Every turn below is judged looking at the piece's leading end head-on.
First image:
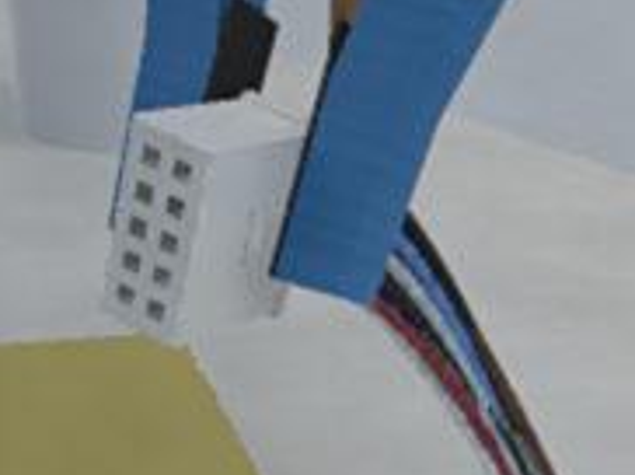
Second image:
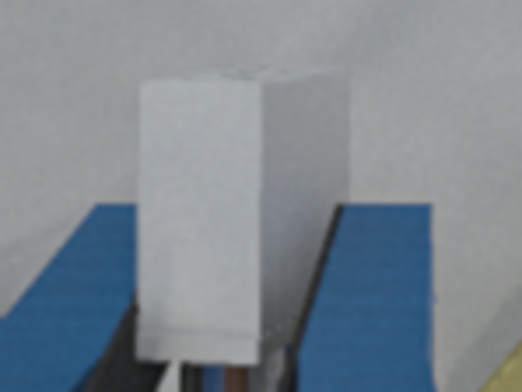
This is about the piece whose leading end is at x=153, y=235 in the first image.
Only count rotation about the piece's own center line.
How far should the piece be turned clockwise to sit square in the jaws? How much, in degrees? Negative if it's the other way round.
-9

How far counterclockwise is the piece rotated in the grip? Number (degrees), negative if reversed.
-9
